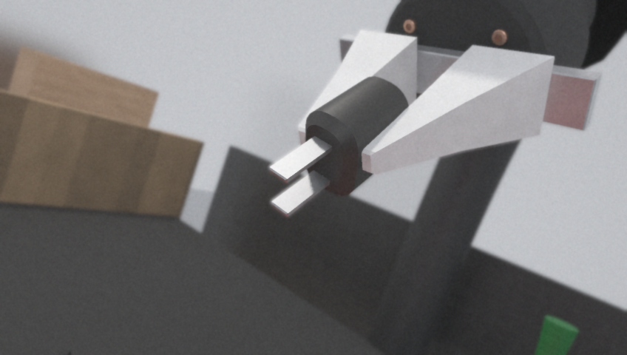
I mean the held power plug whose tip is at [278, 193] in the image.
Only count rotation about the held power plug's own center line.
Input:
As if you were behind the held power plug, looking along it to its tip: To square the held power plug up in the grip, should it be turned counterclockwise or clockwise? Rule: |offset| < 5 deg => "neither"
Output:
Clockwise
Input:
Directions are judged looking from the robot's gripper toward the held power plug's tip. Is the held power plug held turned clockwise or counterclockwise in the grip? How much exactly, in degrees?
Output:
12.8 deg counterclockwise
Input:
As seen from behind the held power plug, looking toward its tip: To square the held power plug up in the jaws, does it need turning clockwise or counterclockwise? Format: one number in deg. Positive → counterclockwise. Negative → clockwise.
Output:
-12.8
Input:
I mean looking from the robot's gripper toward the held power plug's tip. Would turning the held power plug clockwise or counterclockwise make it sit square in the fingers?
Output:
Clockwise
